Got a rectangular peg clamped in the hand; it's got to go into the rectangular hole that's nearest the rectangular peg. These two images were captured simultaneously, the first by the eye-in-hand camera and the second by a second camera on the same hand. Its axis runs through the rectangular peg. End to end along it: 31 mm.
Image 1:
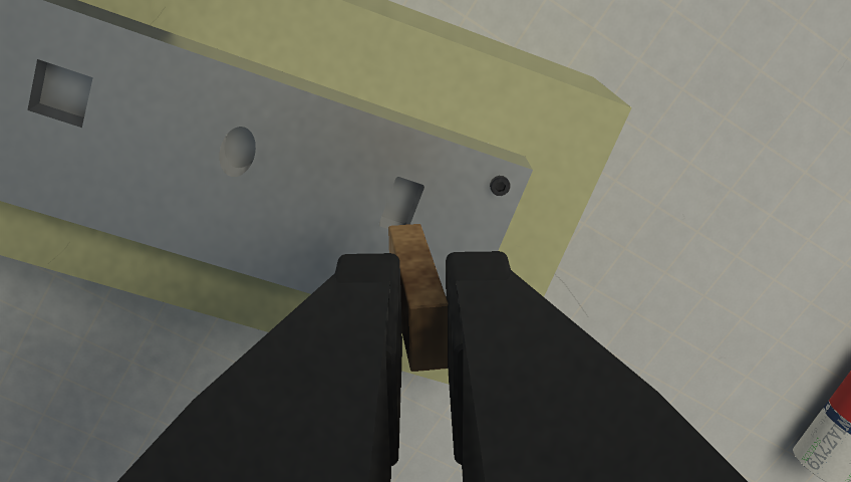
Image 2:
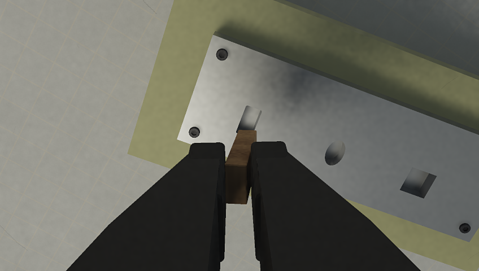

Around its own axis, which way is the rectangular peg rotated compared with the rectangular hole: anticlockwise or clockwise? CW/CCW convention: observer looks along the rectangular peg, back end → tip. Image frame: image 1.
anticlockwise
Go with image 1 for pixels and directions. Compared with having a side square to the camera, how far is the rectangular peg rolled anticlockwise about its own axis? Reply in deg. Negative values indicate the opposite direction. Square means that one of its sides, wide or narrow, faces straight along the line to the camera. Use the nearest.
-13
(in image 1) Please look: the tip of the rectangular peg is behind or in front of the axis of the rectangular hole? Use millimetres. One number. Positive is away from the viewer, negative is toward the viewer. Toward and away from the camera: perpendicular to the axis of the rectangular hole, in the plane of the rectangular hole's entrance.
0.0
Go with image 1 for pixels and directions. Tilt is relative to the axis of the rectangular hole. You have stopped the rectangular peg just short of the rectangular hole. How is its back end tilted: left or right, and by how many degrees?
Right, 5°
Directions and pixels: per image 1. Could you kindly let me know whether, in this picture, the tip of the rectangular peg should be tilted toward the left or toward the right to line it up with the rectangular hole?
The tip should be tilted toward the right.
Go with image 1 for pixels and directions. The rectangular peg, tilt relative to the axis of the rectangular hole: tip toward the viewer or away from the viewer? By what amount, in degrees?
2 degrees toward
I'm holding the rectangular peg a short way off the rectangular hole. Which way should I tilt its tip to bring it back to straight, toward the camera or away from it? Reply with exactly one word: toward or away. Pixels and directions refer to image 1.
away
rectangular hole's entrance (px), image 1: [401, 205]
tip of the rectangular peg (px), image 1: [405, 252]
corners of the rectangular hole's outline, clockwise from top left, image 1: [396, 175], [425, 185], [406, 234], [378, 225]
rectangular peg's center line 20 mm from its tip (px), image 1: [419, 304]
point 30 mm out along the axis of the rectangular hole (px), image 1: [406, 262]
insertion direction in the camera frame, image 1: [-0.05, -0.38, 0.92]
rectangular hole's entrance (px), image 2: [248, 121]
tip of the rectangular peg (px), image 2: [247, 146]
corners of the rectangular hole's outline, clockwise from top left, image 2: [246, 105], [262, 110], [251, 138], [235, 132]
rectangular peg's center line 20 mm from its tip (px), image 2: [240, 169]
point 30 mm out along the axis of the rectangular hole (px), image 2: [247, 151]
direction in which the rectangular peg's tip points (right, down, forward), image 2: [0.12, -0.31, 0.94]
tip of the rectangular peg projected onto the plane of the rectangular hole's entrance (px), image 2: [248, 121]
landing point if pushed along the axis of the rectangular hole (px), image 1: [401, 205]
